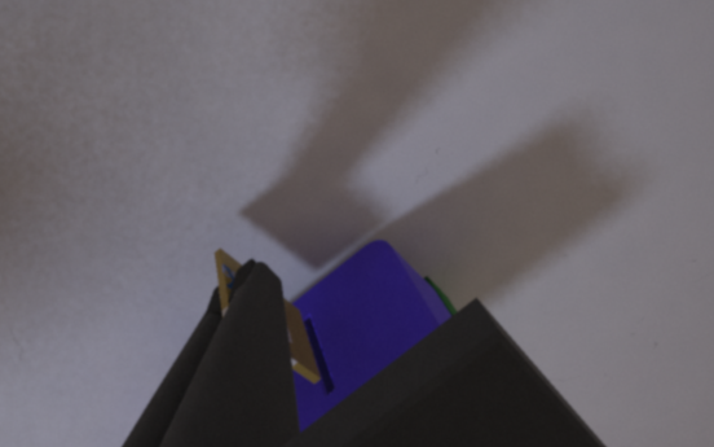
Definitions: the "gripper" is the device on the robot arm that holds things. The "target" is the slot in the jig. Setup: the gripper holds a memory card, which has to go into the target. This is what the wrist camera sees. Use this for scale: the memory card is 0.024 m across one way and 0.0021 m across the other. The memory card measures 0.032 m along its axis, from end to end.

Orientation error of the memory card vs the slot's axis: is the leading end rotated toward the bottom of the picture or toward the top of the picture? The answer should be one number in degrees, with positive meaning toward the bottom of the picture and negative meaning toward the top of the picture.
1

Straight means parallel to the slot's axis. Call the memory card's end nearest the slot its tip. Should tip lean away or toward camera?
away

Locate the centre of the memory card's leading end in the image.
(306, 344)

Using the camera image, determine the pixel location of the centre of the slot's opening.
(316, 351)

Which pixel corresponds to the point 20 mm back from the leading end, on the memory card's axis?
(255, 306)

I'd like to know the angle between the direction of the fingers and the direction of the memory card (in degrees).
70

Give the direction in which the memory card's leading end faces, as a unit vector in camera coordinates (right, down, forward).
[0.61, 0.62, 0.49]

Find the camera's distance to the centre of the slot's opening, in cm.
15.0 cm

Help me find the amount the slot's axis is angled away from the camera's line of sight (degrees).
45

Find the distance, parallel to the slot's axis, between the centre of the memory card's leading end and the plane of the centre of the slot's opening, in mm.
4.3 mm

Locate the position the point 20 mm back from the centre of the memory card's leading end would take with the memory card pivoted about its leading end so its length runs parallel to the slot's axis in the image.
(256, 308)

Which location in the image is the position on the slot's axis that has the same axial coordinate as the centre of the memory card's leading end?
(306, 344)
